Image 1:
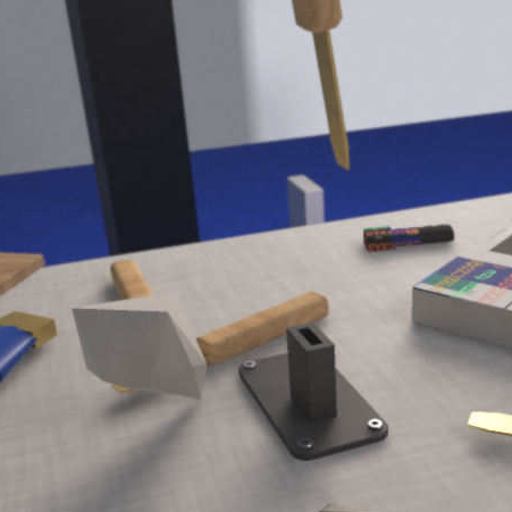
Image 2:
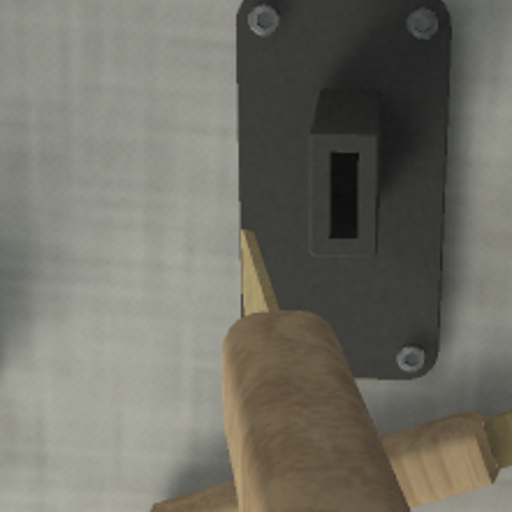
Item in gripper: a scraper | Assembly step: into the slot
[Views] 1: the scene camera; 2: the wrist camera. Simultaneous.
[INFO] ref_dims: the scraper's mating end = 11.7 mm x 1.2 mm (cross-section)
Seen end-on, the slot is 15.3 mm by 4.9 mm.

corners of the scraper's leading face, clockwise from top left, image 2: (241, 229), (245, 229), (246, 289), (242, 289)
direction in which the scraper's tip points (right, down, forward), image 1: [0.20, 0.81, 0.55]
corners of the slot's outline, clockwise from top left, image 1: (296, 329), (308, 327), (323, 343), (311, 345)

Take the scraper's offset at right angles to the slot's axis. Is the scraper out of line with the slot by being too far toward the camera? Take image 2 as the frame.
Yes

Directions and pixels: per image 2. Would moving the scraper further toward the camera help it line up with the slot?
No

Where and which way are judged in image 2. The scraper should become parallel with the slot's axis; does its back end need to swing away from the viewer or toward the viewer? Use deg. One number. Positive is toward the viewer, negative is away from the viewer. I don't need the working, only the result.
-5.3

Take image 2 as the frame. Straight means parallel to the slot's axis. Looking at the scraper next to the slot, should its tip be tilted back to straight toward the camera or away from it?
Its tip should be tilted back toward the camera.
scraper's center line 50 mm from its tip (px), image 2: (283, 394)
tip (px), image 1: (343, 166)
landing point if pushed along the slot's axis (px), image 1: (347, 342)
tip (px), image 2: (244, 259)

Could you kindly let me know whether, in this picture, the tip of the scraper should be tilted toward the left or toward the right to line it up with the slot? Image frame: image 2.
The tip should be tilted toward the right.
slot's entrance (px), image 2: (343, 196)
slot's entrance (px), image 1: (309, 336)
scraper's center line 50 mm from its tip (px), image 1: (317, 10)
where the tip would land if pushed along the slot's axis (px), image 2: (281, 130)
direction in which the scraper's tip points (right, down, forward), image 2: [-0.17, -0.37, 0.91]
